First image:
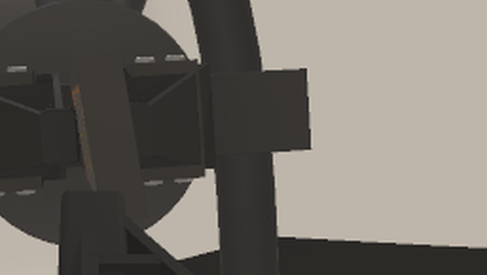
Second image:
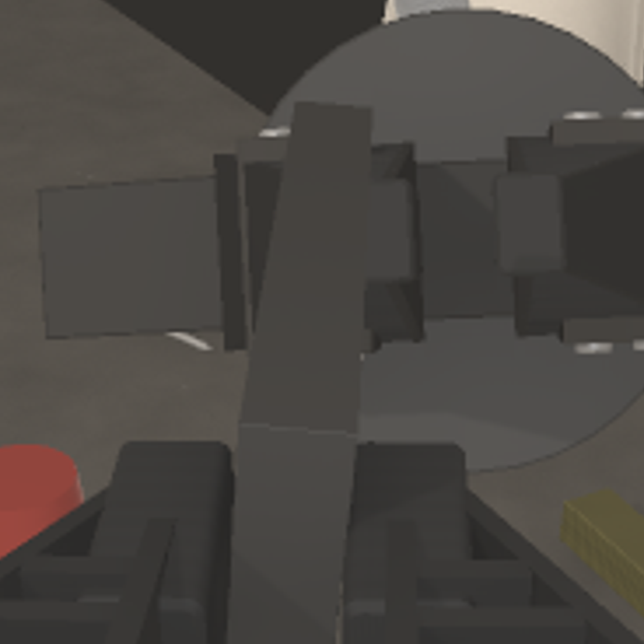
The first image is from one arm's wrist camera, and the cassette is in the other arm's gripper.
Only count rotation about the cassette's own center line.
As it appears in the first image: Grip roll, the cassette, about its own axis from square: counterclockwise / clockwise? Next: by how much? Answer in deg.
counterclockwise, 6°

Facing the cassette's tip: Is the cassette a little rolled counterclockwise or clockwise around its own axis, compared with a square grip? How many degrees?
counterclockwise, 6°

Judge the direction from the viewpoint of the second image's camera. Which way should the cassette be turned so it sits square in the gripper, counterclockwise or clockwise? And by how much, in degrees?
counterclockwise, 6°

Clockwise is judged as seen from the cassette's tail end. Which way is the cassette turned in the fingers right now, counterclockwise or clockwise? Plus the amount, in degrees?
clockwise, 6°

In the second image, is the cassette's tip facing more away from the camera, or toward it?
away
